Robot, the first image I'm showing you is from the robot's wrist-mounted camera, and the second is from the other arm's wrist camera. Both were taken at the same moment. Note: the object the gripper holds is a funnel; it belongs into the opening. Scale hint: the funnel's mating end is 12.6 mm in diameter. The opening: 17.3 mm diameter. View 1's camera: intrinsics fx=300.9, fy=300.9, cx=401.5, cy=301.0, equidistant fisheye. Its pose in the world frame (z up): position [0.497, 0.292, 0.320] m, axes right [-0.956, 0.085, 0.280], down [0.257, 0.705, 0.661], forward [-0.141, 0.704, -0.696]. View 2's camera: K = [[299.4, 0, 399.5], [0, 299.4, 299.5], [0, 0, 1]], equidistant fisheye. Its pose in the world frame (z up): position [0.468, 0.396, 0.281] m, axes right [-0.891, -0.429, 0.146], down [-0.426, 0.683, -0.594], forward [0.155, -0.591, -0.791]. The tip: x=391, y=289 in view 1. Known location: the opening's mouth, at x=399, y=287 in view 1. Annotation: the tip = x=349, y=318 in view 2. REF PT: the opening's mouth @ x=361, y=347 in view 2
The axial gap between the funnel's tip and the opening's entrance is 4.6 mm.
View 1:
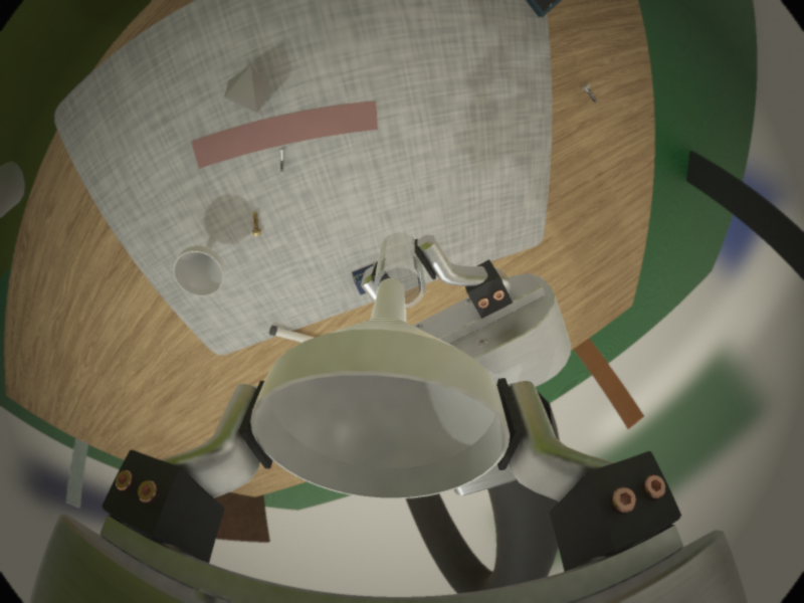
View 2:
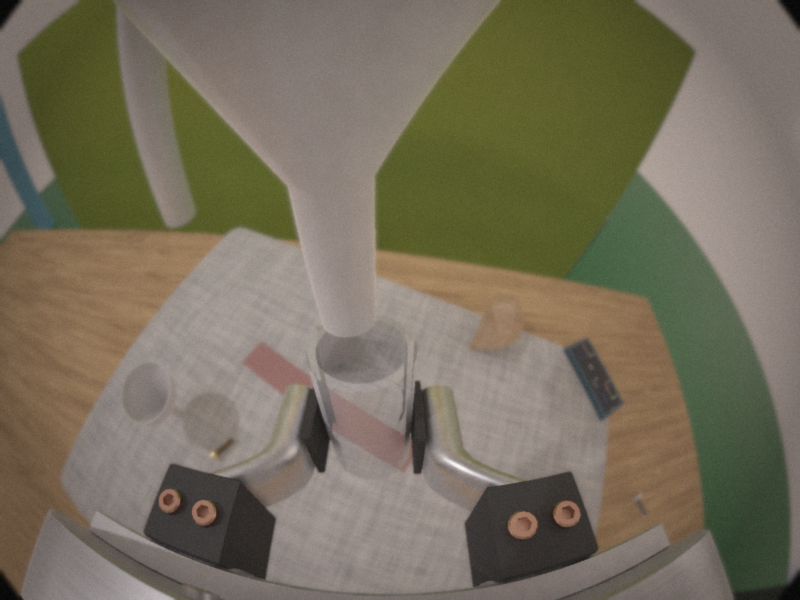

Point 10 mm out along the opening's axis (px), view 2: x=357, y=303
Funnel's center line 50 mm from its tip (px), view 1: x=382, y=391
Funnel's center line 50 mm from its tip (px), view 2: x=320, y=13

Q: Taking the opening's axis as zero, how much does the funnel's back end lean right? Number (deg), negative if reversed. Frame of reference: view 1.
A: -1

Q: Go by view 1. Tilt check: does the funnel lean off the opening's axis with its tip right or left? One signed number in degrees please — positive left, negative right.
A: -1
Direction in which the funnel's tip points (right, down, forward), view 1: [0.01, -0.55, 0.83]

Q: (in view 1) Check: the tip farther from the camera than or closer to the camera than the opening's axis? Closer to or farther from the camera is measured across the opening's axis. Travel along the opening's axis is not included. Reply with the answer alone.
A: Closer
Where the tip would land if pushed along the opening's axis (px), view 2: x=351, y=337
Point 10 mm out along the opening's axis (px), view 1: x=399, y=299

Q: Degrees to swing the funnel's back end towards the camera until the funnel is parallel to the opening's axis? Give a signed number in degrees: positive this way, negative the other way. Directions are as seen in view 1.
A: 2

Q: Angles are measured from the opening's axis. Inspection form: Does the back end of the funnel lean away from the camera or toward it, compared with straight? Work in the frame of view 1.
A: The back end leans 2° away from the camera.
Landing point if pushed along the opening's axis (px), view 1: x=391, y=284

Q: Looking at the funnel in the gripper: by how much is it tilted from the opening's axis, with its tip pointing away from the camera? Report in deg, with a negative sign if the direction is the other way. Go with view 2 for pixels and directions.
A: 1
